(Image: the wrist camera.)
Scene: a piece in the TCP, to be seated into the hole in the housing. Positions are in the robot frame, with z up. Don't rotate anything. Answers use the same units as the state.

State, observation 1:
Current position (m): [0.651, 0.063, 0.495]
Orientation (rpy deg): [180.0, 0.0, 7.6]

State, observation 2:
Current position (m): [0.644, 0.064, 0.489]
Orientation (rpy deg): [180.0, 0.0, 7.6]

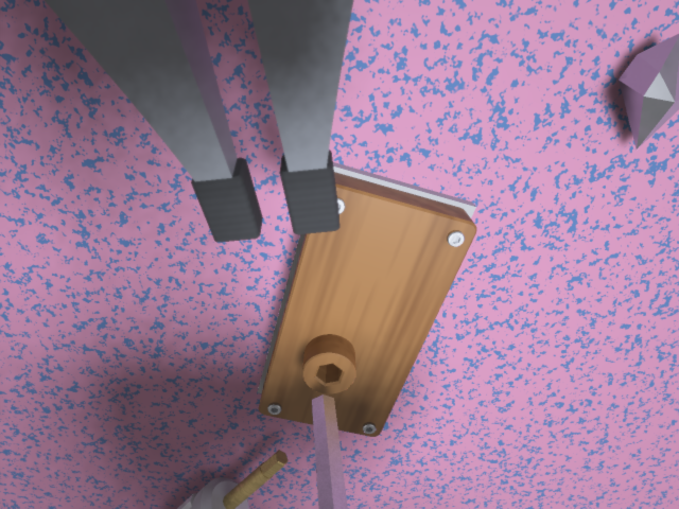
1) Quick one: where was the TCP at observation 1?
[0.651, 0.063, 0.495]
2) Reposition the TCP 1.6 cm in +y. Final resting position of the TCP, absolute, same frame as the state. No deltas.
[0.644, 0.080, 0.489]
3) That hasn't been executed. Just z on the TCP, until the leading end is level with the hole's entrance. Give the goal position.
[0.644, 0.064, 0.484]
